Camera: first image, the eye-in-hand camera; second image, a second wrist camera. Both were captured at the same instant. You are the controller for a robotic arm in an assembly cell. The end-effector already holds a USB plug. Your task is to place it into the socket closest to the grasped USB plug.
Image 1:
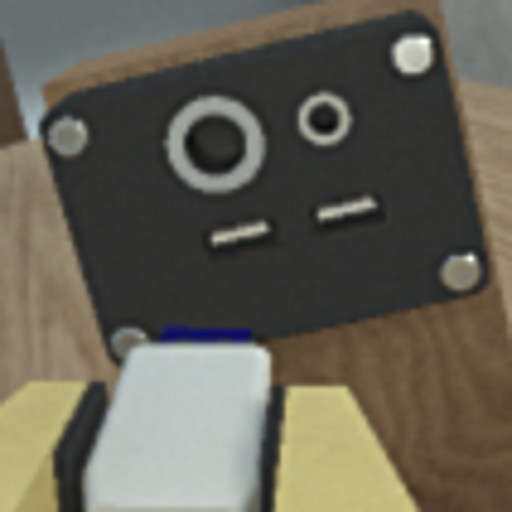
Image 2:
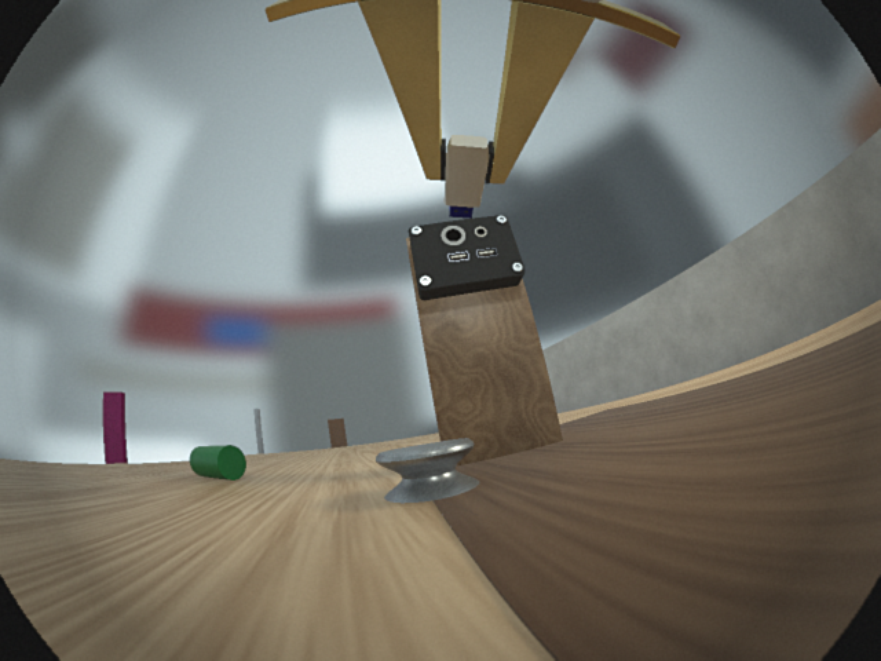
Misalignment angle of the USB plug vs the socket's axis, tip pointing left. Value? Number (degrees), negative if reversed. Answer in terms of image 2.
+1.2
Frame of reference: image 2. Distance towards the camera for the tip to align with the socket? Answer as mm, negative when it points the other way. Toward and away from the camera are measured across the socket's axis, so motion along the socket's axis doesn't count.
-0.6
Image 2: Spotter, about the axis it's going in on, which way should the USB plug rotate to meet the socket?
Counterclockwise
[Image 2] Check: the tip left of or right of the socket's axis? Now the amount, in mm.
1.2 mm left
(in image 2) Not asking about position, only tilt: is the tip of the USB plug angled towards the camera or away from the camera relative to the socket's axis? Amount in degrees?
0.3° towards
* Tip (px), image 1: (207, 341)
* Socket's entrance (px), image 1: (240, 239)
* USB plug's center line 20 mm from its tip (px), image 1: (194, 405)
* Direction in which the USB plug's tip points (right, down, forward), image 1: [-0.03, -0.20, 0.98]
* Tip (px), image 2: (460, 214)
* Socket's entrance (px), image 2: (458, 256)
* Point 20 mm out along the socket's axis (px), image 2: (460, 239)
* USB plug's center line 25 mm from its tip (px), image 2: (464, 182)
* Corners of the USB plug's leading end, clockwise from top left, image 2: (449, 210), (471, 212), (471, 218), (448, 217)
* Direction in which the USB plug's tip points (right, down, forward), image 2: [-0.02, 0.30, 0.95]
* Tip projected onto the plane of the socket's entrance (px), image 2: (456, 257)
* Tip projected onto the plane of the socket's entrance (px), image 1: (234, 242)
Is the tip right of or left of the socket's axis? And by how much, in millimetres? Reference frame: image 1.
1.0 mm left
